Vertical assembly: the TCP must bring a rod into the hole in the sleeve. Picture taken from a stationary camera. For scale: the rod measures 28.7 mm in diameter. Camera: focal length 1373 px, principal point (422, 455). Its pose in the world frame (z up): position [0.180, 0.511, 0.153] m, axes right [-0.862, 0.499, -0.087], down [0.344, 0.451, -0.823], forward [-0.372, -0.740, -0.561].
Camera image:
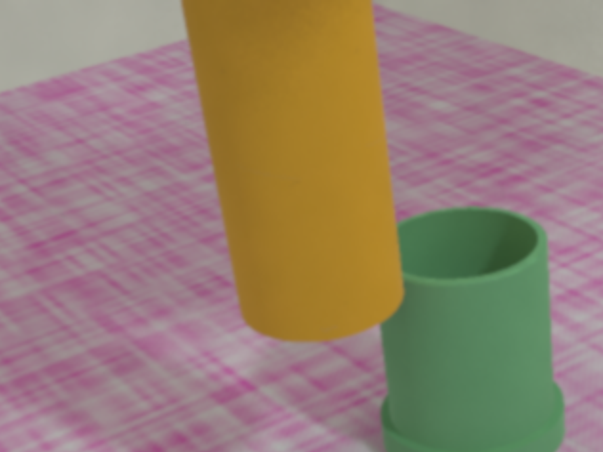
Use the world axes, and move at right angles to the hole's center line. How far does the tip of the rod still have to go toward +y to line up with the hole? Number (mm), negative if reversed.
-4.8
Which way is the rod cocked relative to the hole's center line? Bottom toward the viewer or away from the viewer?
Away
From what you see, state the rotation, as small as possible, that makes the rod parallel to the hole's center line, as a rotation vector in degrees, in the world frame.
[2, -1, 0]
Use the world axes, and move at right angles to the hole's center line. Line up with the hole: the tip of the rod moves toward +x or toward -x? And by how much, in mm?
-x, 31.0 mm
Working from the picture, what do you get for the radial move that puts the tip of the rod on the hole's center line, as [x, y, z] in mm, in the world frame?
[-31.0, -4.8, 0.0]
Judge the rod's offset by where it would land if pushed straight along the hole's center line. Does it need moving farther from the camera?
Yes.
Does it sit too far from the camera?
No.
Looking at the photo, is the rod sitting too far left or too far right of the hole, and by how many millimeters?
Too far left, 25.7 mm
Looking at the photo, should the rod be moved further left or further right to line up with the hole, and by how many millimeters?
Further right, 25.7 mm
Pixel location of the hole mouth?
(459, 242)
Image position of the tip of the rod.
(321, 298)
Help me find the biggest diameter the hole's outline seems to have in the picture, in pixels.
158 px
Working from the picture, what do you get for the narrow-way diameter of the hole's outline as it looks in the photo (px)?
69 px
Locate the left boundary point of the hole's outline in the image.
(380, 251)
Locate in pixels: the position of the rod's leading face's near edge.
(322, 341)
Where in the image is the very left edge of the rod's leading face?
(240, 307)
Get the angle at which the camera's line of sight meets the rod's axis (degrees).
60 degrees
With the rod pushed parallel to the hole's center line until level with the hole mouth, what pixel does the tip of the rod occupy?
(322, 302)
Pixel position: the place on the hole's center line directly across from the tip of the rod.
(458, 238)
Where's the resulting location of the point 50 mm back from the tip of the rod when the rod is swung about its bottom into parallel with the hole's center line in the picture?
(280, 11)
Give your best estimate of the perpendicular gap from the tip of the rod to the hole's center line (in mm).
31.4 mm
